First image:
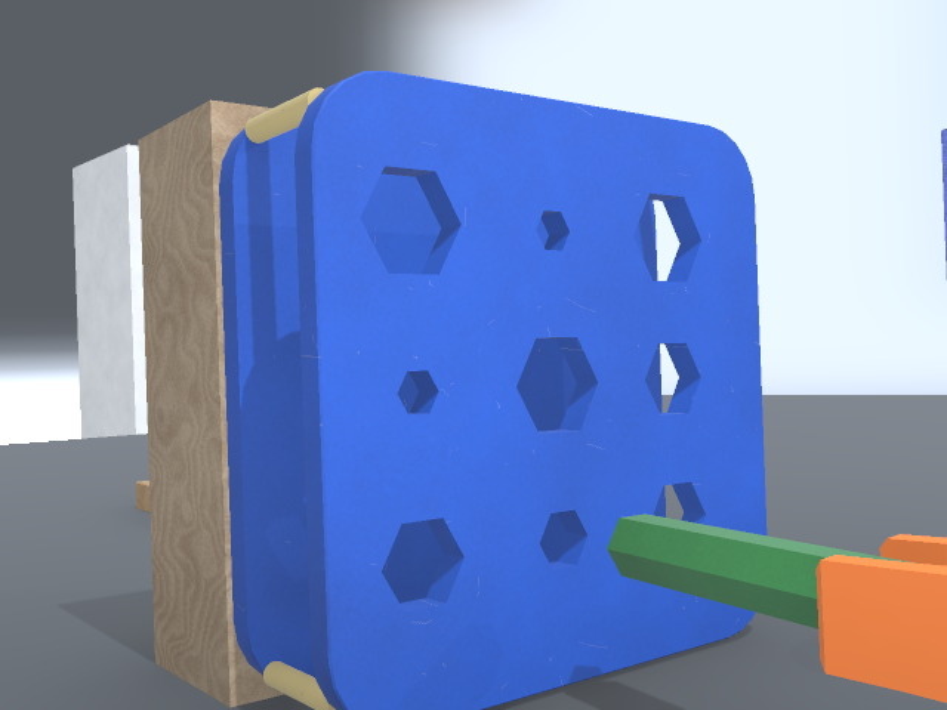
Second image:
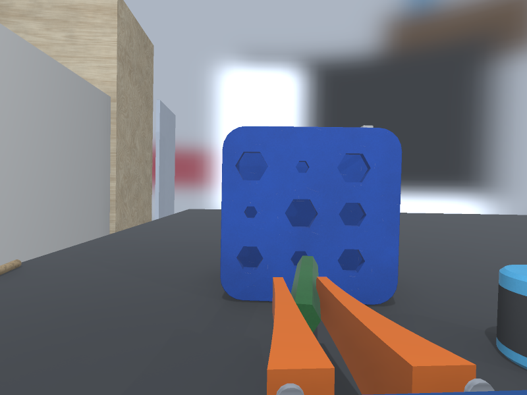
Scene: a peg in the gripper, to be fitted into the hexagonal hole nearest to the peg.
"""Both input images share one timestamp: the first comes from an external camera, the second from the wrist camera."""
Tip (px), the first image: (633, 544)
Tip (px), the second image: (307, 264)
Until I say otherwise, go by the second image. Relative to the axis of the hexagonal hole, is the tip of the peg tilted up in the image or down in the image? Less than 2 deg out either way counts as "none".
none
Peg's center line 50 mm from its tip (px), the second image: (305, 291)
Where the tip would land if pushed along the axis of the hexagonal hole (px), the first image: (575, 535)
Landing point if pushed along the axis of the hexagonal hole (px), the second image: (304, 258)
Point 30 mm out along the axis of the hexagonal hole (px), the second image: (304, 271)
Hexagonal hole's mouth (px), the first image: (564, 539)
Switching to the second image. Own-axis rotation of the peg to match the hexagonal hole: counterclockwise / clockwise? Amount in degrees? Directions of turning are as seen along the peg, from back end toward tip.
0 deg
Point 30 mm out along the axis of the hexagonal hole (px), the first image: (677, 559)
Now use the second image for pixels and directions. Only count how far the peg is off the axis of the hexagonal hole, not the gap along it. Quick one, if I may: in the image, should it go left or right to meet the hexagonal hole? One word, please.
left
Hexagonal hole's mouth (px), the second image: (300, 259)
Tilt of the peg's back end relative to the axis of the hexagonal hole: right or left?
Left
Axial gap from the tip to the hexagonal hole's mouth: 16.3 mm
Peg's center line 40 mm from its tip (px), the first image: (794, 580)
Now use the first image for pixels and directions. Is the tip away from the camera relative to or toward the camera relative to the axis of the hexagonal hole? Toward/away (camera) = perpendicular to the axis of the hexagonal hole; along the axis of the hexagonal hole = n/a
Away
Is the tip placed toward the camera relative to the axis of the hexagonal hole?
No
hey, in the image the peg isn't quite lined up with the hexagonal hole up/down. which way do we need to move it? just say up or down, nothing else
down
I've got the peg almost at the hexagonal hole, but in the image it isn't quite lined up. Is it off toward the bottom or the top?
top
